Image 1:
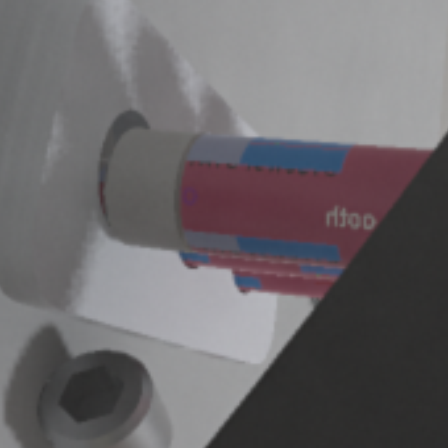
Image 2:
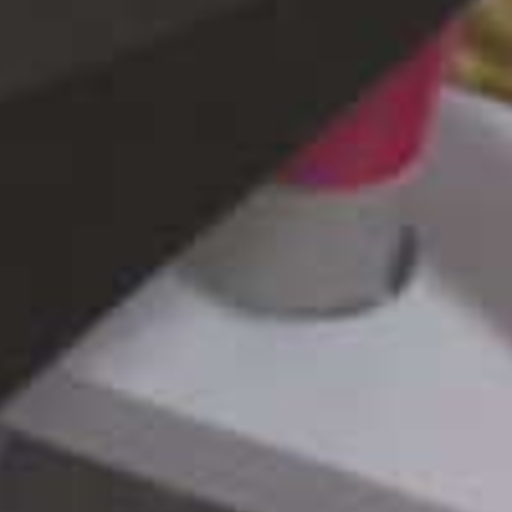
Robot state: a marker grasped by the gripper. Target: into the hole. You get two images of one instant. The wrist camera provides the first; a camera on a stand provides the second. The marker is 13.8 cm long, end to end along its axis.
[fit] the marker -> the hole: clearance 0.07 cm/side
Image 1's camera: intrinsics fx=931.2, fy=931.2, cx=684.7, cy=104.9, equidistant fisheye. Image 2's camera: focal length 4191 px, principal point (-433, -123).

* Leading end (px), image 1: (128, 186)
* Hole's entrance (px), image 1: (128, 172)
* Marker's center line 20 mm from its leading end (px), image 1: (242, 197)
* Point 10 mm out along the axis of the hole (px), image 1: (183, 177)
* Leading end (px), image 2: (278, 239)
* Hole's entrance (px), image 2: (296, 234)
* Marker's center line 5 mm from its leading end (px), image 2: (290, 193)
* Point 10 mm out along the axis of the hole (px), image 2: (320, 142)
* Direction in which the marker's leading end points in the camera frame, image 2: [-0.08, 0.78, 0.62]
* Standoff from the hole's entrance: 1.0 mm
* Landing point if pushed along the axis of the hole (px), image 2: (275, 248)
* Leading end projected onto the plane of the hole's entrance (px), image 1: (123, 185)
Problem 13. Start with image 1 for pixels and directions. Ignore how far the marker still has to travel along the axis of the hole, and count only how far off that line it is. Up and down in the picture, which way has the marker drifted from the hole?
Down
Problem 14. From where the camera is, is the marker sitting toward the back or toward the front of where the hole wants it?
front
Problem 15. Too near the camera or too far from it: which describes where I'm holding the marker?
Too near the camera.
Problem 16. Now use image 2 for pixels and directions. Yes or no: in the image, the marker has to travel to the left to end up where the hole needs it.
No
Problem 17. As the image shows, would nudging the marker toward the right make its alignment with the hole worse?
No
